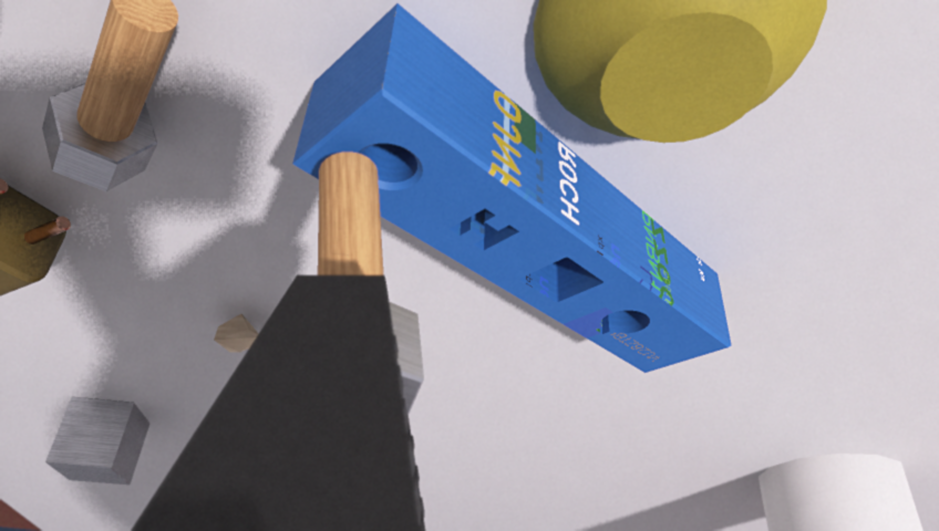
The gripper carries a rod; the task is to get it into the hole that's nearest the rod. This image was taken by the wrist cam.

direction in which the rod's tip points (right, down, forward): [-0.13, -0.78, 0.61]
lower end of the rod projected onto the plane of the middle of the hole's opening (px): (350, 161)
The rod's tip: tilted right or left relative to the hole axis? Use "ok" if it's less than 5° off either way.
left
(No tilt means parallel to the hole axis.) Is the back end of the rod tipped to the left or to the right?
right
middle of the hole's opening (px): (388, 167)
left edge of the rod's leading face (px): (319, 171)
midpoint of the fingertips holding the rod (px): (356, 334)
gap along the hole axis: 3 mm
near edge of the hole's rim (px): (392, 148)
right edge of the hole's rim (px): (416, 173)
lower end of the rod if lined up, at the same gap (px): (386, 179)
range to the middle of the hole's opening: 14.8 cm
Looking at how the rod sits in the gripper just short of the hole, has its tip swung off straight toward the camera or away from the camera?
Its tip has swung 6° away from the camera.
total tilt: 11°
